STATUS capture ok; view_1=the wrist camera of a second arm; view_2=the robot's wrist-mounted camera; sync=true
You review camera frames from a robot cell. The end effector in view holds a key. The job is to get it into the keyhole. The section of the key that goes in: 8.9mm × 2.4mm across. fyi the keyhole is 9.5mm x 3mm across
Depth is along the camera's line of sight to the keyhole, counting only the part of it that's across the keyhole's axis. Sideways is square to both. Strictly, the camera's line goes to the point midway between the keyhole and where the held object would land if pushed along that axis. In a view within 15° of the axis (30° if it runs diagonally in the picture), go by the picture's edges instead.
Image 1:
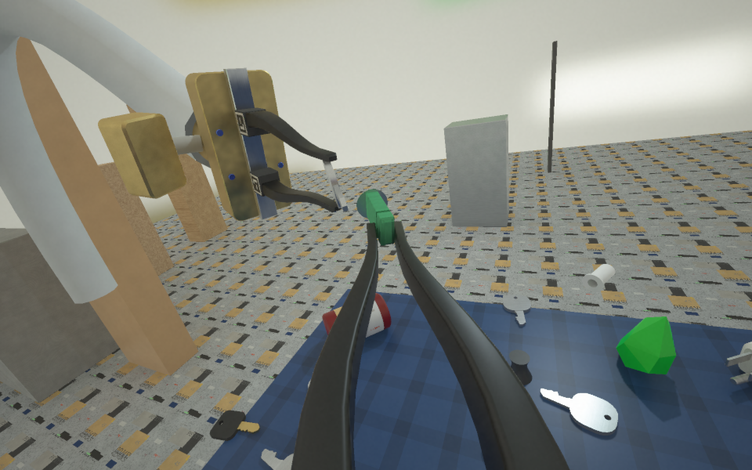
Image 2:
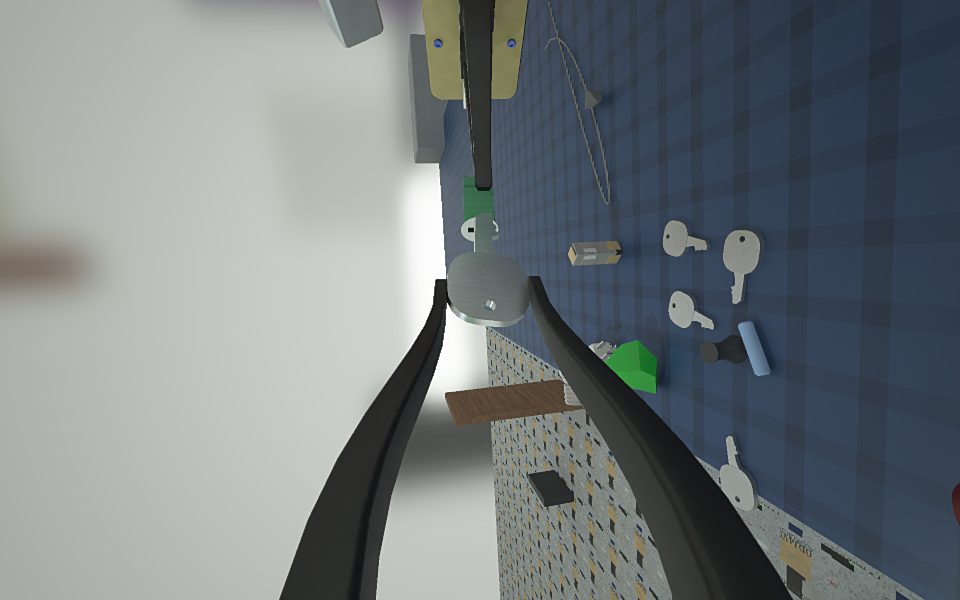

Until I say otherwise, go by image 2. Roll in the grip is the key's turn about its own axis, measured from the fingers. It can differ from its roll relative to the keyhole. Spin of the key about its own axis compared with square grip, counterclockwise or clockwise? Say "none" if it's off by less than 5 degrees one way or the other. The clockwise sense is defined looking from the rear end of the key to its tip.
Clockwise

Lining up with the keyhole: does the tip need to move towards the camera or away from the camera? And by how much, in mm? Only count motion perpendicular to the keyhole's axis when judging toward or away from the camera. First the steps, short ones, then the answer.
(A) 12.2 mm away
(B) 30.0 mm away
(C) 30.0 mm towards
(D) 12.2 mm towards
Image 2: tip at (486, 215), keyhole at (479, 229)
Image 1: tip at (345, 208), keyhole at (372, 204)
Let g be the gap along the axis, d the offset away from image 2's camera, and s the offset to the right in image 2
s ≈ 3.0 mm
In image 2 it looks -5.2 mm out along the axis: 0.75 g + 0.66 d - 0.01 s = -5.2
In image 1 it looks -12.2 mm across the axis (right is positive): 0.89 d - 0.46 s = -12.2
Solving: g = 3.8 mm, d = -12.2 mm
Answer: A

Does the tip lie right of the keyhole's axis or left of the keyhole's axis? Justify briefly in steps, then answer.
Tip at (486, 215), keyhole at (479, 229)
Gap along the axis ≈ 3.7 mm
Pushed straight in, it lands at (486, 207)
Its miss has a component of 7.7 px right
Scale that way ≈ 2.58 px/mm
Offset = 7.7 / 2.58 = 3.0 mm
Answer: Right

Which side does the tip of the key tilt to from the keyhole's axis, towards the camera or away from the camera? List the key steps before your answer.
If it were straight, the key would be seen about 47° from end-on
It's seen about 44° from end-on
Its rear end leans 47 - 44 = 3° towards the camera, so its tip points away from the camera
Answer: Away

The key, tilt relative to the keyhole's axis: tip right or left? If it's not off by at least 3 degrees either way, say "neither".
neither

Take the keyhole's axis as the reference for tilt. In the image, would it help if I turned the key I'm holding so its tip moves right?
No
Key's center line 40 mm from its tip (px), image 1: (331, 179)
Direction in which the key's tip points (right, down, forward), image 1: [0.28, 0.50, -0.82]
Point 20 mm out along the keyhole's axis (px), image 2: (481, 270)
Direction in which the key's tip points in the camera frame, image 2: [0.00, -0.82, 0.57]
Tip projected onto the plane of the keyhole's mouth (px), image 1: (346, 212)
